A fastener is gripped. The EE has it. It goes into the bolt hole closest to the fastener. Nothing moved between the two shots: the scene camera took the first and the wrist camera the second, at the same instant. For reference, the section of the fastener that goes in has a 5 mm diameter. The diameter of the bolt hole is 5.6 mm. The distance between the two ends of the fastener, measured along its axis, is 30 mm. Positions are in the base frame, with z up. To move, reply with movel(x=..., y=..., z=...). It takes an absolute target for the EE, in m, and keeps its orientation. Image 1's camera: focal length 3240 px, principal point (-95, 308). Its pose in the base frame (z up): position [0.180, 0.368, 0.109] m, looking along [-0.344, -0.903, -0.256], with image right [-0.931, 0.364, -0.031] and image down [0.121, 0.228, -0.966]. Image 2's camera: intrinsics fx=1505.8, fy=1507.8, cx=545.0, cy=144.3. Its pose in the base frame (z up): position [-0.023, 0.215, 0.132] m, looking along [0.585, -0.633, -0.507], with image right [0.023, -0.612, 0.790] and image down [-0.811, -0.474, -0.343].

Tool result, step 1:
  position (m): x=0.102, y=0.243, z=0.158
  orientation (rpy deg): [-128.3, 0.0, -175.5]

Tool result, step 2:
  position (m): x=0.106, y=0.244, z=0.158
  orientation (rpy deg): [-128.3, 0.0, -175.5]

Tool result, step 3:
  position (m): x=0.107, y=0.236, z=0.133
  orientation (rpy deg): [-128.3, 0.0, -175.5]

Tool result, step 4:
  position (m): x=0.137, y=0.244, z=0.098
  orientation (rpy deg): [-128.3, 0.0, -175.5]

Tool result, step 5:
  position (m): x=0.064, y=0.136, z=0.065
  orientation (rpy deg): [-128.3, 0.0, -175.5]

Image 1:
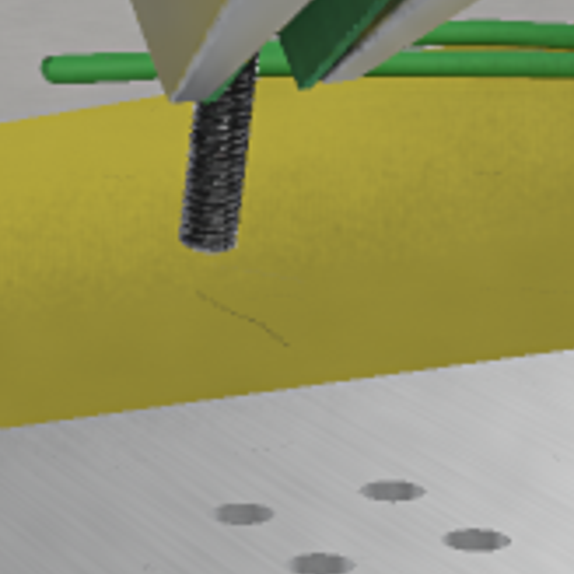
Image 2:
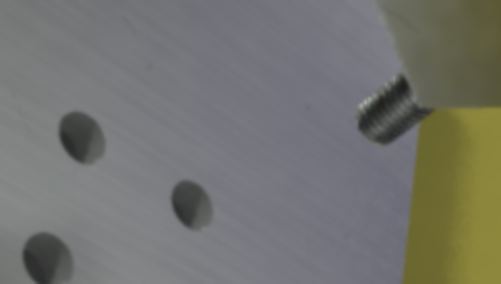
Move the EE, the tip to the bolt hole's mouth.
movel(x=0.062, y=0.138, z=0.042)
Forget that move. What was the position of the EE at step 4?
x=0.137, y=0.244, z=0.098
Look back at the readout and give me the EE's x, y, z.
x=0.064, y=0.136, z=0.065
